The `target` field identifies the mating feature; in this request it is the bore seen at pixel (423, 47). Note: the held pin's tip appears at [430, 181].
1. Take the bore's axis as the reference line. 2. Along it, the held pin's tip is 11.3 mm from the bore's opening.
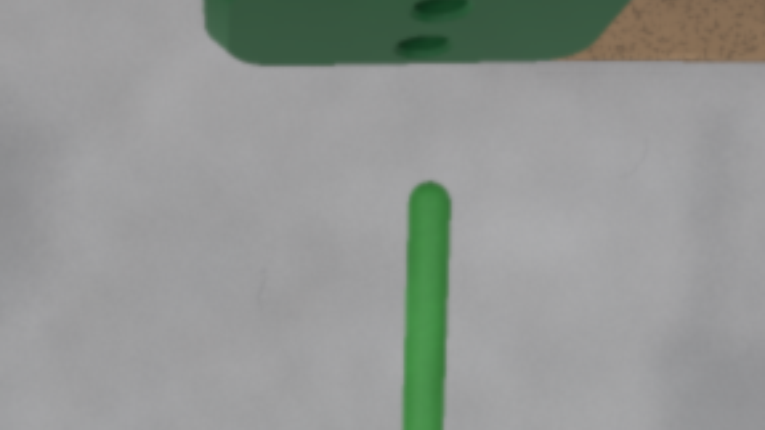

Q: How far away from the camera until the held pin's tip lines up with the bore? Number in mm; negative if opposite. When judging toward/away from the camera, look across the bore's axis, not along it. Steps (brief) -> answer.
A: Tip at [430, 181], bore at [423, 47]
Gap along the axis ≈ 11.3 mm
Pushed straight in, it lands at [422, 76]
Its miss has a component of 28.7 px further from the camera
Scale that way ≈ 3.37 px/mm
Offset = 28.7 / 3.37 = 8.5 mm
So: -8.5
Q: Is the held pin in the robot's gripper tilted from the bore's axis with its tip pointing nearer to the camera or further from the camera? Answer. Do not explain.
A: nearer
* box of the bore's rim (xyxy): [398, 37, 448, 56]
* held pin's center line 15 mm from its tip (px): [426, 321]
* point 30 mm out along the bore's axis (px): [446, 345]
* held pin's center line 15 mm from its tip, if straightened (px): [441, 320]
